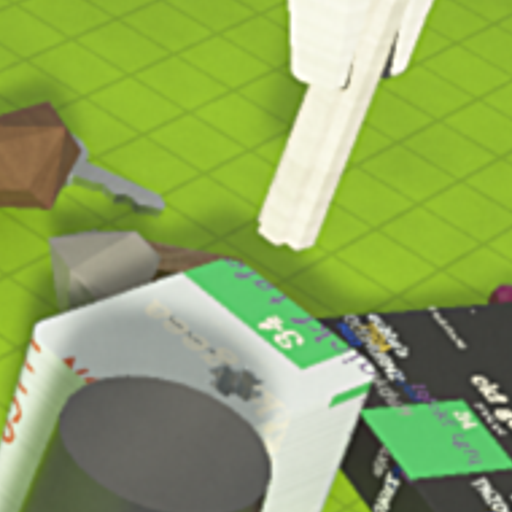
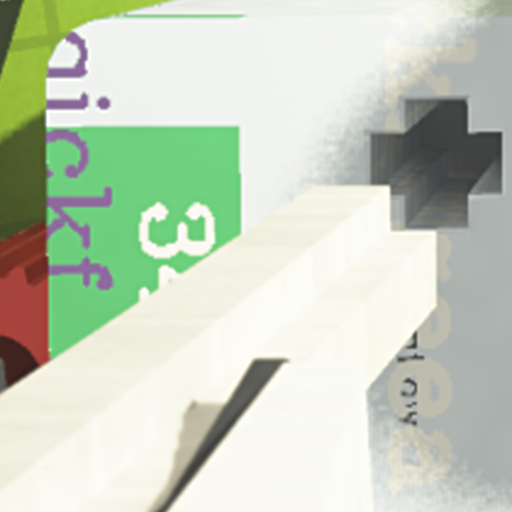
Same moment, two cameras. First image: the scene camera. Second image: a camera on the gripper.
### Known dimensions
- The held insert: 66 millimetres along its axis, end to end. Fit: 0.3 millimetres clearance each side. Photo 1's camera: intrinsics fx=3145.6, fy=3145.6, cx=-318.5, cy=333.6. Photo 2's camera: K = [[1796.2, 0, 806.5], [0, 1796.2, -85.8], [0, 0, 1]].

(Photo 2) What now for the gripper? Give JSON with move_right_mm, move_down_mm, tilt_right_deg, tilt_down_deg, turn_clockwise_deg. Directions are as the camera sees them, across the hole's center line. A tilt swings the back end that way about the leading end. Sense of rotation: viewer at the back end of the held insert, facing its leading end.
{"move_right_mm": -0.7, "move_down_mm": -0.3, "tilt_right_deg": 3, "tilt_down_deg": 0, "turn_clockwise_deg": 0}
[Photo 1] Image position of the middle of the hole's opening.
[235, 381]
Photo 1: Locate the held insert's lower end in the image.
[285, 232]
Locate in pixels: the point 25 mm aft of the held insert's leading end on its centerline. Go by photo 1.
[325, 130]
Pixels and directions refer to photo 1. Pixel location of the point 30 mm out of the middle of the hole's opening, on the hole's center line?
[276, 268]
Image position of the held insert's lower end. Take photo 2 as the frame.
[352, 268]
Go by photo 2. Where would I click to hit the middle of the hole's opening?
[435, 164]
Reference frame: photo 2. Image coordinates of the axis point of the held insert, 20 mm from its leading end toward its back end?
[260, 351]
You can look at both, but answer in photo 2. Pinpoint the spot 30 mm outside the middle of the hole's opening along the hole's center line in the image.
[368, 235]
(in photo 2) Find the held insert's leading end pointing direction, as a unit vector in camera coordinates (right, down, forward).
[0.00, -0.03, 1.00]
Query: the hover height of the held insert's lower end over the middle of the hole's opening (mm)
39 mm
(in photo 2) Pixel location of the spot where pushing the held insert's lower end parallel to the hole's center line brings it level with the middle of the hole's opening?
[444, 167]
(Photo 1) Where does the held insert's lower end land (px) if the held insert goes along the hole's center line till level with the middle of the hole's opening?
[232, 381]
